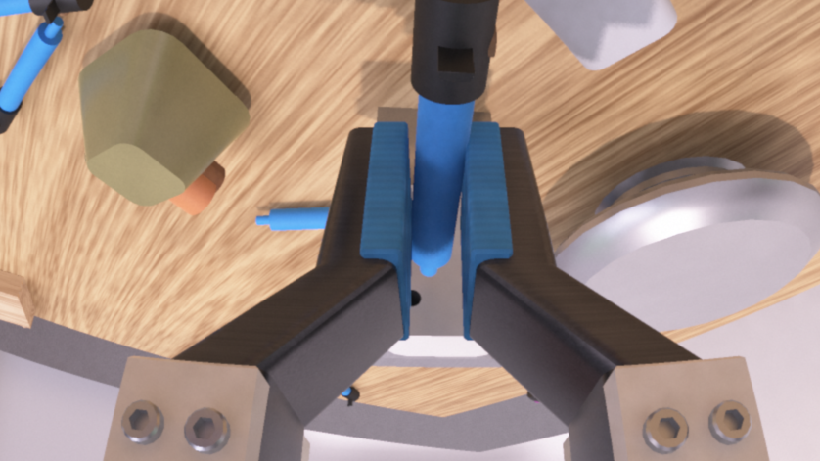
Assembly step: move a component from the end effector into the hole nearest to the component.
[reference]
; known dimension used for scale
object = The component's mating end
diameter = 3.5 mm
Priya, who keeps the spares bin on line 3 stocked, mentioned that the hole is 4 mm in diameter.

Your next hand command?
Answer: Tilt the component's back end 3 degrees right and 8 degrees towards the camera, pivoting on its leading end. Move the component 2.5 mm left and 2.4 mm towards the camera. Then slide it straight in.
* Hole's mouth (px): (411, 298)
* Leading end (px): (428, 269)
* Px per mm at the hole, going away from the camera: 4.3
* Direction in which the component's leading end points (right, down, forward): [-0.07, 0.66, 0.75]
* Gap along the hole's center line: 9.6 mm
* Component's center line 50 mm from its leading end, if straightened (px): (462, 88)
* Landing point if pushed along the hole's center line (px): (424, 289)
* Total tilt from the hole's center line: 8 degrees
